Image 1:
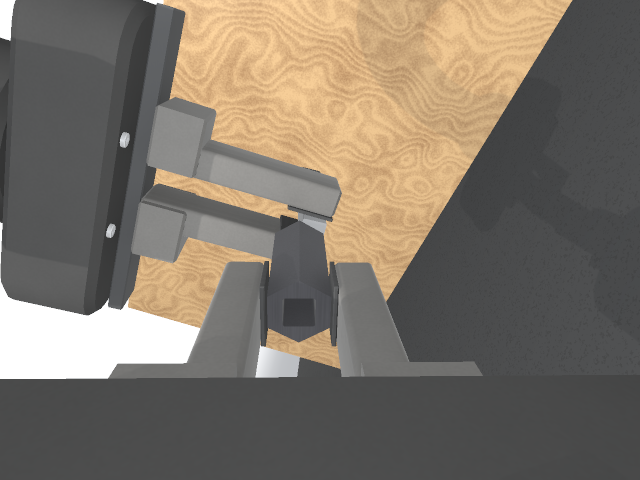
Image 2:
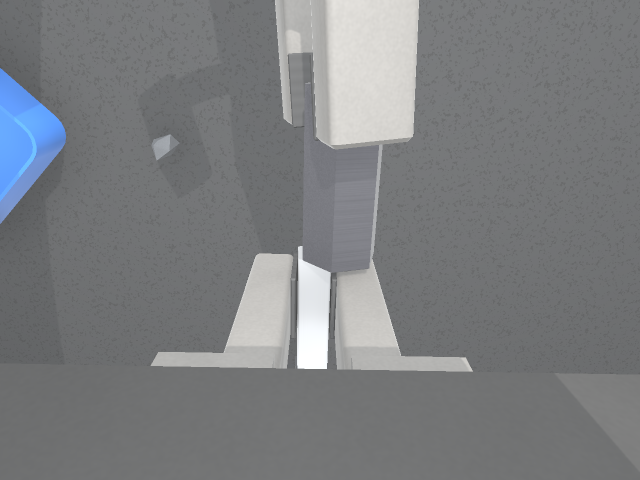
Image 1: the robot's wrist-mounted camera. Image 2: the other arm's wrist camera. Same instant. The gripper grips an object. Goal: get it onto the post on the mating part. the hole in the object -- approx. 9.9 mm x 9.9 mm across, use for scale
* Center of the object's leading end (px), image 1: (299, 245)
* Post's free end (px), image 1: (312, 232)
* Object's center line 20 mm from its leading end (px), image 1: (299, 269)
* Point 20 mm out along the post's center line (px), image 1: (313, 254)
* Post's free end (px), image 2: (314, 252)
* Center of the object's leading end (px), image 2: (338, 257)
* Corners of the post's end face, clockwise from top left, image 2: (298, 246), (329, 246), (331, 259), (298, 259)
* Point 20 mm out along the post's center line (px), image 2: (316, 186)
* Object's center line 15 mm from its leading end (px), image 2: (341, 207)
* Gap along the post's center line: 0.2 mm
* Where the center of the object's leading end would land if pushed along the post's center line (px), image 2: (338, 257)
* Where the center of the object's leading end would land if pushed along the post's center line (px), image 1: (299, 245)
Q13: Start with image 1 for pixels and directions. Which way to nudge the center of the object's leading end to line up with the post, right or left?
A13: Right
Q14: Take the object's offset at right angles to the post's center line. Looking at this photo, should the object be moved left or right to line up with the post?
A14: It should be moved right.
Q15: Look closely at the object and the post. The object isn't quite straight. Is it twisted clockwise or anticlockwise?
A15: anticlockwise
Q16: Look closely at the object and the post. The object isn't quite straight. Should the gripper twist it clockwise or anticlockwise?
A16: clockwise
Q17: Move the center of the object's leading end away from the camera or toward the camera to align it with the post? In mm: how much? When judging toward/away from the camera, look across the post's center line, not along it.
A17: 5.7 mm toward
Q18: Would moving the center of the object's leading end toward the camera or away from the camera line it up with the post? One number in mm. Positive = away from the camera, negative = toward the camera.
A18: -5.7
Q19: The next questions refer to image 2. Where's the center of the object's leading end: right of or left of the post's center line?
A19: Right
